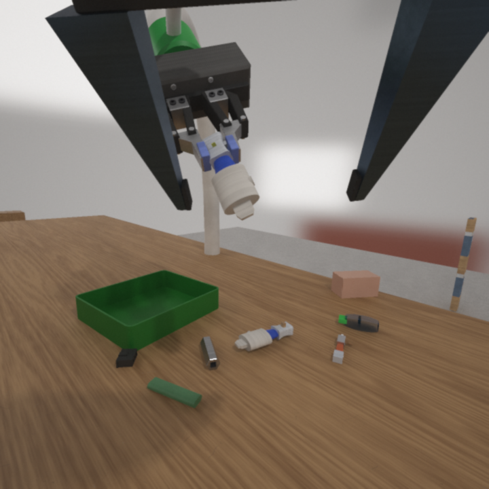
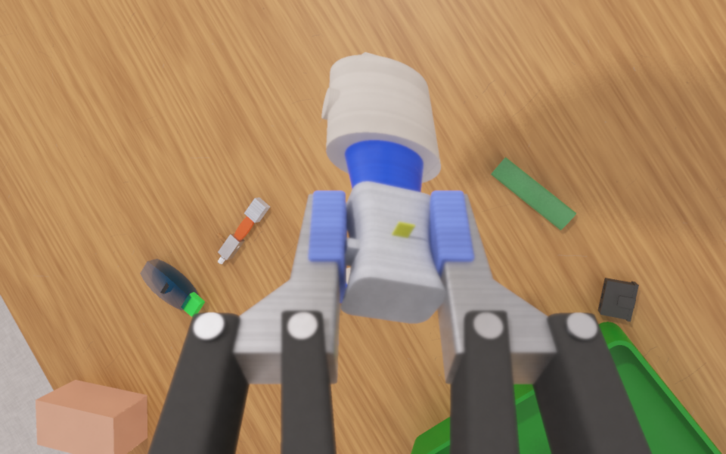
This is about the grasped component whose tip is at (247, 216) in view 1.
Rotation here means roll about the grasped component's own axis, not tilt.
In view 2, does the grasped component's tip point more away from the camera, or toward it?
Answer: Away
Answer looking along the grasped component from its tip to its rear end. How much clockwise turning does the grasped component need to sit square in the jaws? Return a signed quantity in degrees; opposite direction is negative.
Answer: 18
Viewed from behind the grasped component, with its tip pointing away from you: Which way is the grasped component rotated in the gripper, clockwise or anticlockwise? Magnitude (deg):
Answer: Clockwise, 18°
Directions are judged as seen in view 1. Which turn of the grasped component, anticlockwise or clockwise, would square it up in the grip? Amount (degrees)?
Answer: Clockwise, 18°
